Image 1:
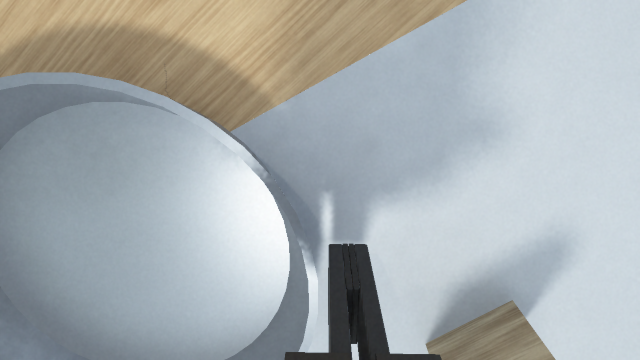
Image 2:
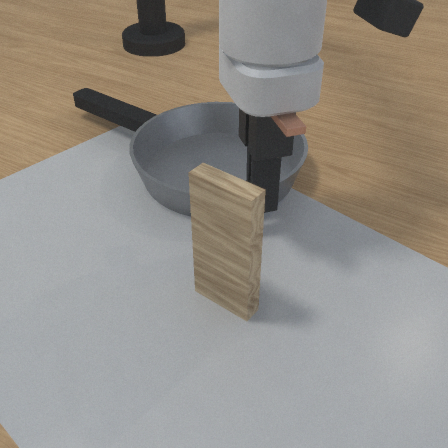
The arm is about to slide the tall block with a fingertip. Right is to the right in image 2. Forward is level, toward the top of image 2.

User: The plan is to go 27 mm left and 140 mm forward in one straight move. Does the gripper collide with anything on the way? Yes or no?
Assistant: Yes
